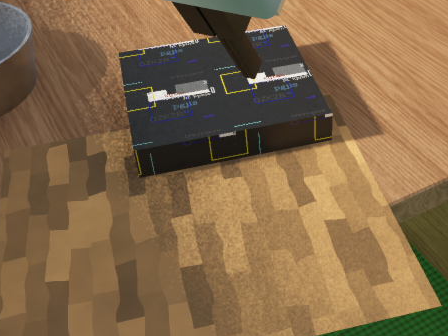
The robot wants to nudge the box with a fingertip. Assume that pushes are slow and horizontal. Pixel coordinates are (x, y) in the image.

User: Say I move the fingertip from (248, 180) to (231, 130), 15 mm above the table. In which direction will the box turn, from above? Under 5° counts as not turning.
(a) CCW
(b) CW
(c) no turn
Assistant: c
